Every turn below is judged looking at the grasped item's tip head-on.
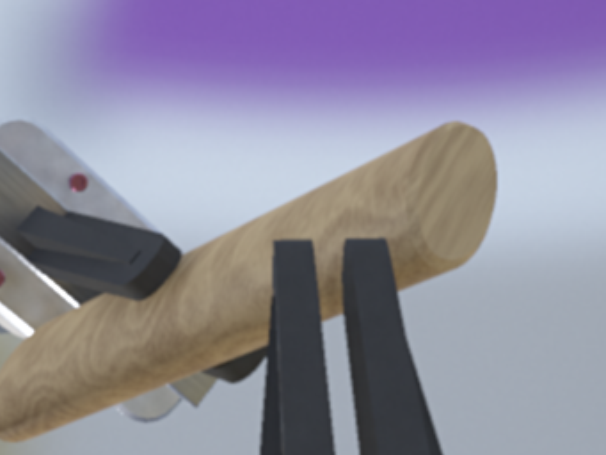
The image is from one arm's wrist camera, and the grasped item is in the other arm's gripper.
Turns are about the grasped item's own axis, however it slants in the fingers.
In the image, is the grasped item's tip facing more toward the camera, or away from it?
toward

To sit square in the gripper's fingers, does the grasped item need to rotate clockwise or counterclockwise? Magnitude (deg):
13° counterclockwise

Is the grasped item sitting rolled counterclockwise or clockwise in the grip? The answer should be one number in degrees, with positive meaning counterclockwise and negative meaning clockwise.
-13
